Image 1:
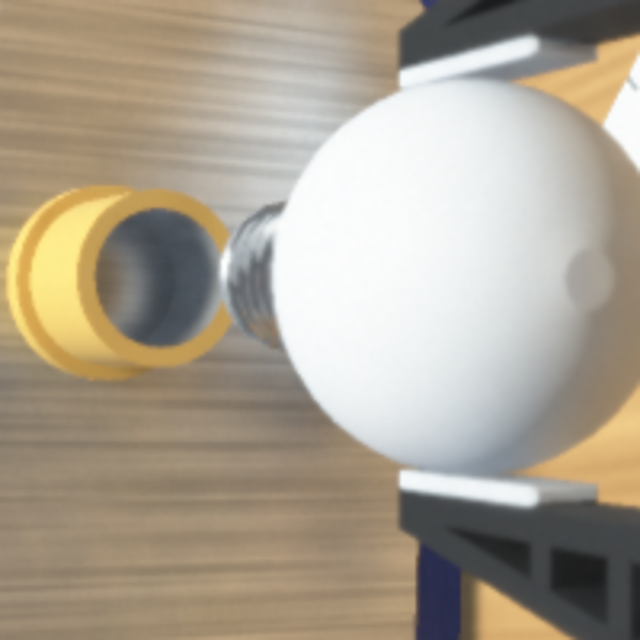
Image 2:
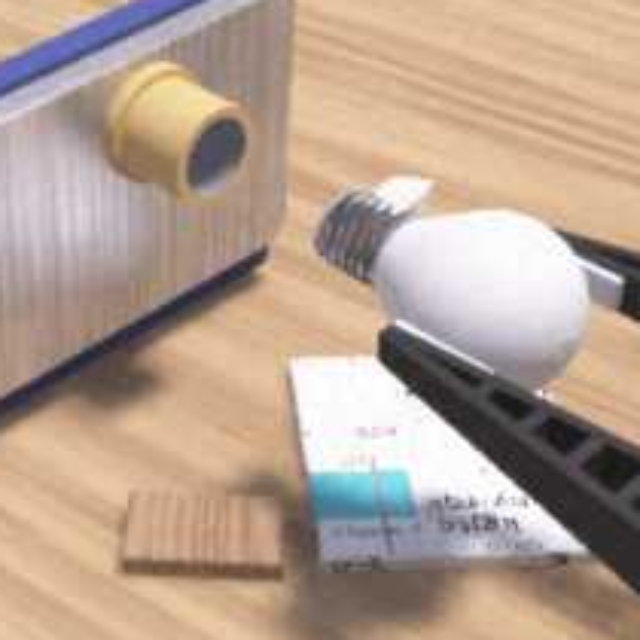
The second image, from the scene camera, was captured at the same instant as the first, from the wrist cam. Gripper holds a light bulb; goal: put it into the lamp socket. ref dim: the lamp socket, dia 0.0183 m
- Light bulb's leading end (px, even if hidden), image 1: (284, 276)
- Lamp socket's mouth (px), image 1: (161, 278)
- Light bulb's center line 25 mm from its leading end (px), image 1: (397, 277)
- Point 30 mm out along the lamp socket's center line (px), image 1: (262, 269)
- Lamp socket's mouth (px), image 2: (216, 156)
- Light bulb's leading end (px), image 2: (341, 223)
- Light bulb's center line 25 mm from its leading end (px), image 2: (434, 276)
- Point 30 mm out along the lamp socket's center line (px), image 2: (319, 210)
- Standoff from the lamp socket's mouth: 37.0 mm
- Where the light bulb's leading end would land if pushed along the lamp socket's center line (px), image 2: (213, 156)
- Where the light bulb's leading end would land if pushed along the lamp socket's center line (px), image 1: (156, 285)
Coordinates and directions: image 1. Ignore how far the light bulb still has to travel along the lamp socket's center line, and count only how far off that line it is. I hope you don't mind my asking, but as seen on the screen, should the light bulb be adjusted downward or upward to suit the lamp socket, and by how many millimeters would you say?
Upward, 1.0 mm
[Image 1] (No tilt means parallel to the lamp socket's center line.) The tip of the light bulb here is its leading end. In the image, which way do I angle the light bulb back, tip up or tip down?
Tip down
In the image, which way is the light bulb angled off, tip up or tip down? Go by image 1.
Tip up
